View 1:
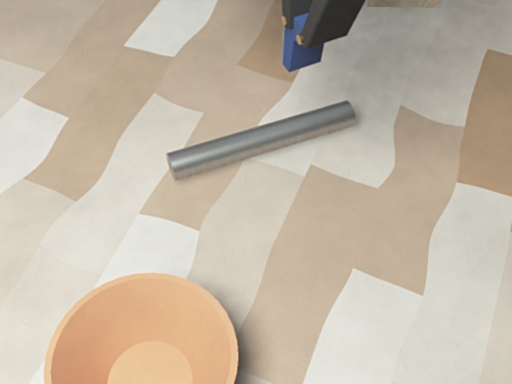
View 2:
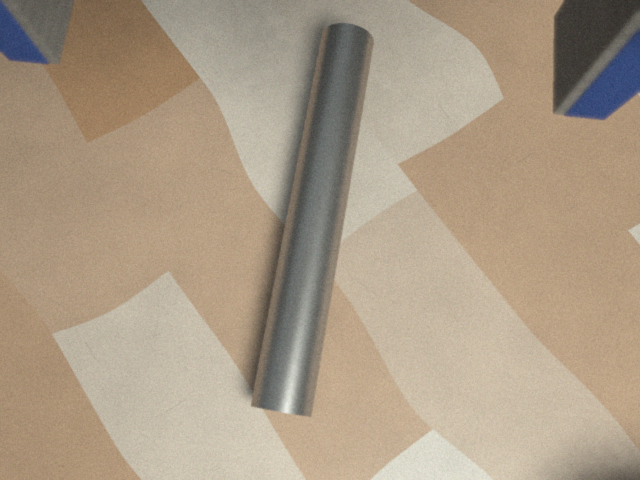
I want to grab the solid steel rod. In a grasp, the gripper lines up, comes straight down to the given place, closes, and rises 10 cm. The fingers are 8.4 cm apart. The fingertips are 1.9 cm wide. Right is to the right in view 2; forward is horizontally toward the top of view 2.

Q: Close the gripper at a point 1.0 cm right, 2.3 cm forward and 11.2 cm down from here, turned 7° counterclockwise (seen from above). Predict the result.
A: It's held firmly, and lifts cleanly.
